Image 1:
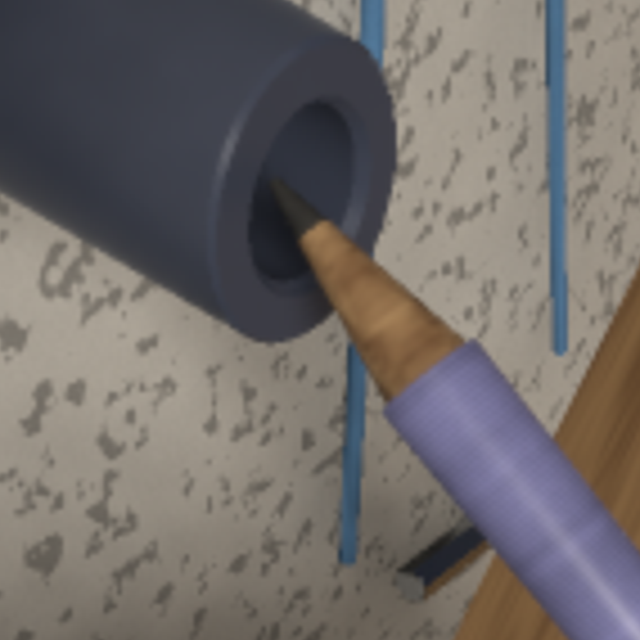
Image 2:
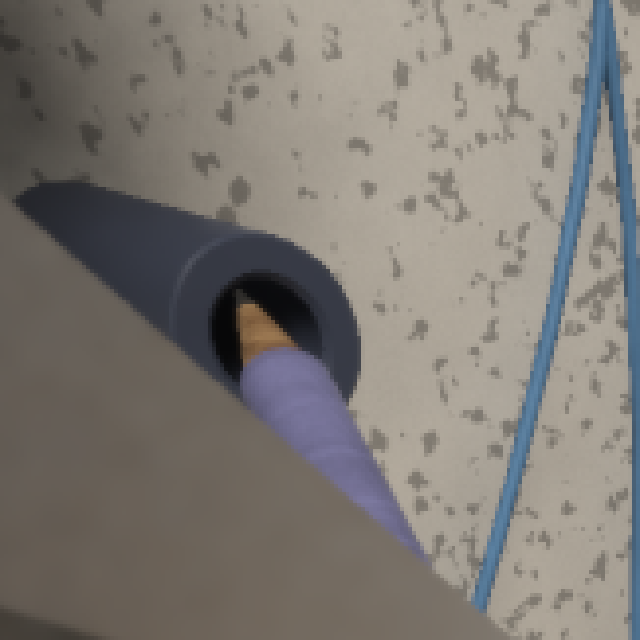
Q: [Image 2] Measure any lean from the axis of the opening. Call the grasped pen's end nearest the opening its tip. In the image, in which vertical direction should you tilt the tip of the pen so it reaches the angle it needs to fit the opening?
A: Down
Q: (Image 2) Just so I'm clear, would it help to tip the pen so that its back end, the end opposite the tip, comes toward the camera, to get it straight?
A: No
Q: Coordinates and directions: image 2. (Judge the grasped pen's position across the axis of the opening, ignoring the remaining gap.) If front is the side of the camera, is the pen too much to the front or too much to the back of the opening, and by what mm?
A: Too much to the front, 4.8 mm.
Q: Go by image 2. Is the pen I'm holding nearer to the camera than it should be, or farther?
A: It's nearer than it should be.
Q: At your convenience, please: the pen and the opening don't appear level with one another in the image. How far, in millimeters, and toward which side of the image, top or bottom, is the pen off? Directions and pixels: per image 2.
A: Toward the top, 4.0 mm
